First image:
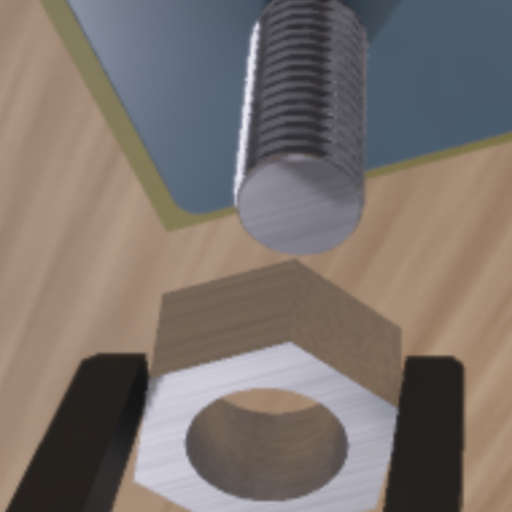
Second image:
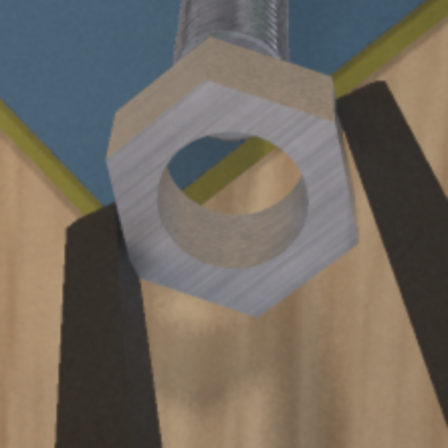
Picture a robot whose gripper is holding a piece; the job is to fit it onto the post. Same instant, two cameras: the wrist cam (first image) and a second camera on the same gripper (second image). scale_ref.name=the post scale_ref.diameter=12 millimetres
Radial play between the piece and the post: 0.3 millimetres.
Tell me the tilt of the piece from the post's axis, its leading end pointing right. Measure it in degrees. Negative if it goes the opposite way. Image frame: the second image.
0
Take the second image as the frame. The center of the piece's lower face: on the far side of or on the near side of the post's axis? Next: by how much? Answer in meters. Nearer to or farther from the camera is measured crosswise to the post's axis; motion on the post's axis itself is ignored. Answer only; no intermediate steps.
0.002 m to the near side
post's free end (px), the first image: (299, 208)
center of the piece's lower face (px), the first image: (273, 358)
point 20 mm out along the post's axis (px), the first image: (289, 357)
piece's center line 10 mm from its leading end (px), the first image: (267, 444)
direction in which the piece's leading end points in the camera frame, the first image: [-0.09, -0.64, 0.76]
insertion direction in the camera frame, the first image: [-0.09, -0.65, 0.76]
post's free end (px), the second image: (229, 88)
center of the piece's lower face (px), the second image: (234, 150)
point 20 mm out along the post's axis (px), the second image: (224, 172)
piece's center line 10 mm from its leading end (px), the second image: (232, 200)
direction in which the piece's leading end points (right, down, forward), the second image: [0.13, -0.31, 0.94]
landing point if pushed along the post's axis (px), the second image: (238, 72)
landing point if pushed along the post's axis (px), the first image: (284, 219)
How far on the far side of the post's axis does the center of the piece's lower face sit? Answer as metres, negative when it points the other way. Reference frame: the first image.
+0.001
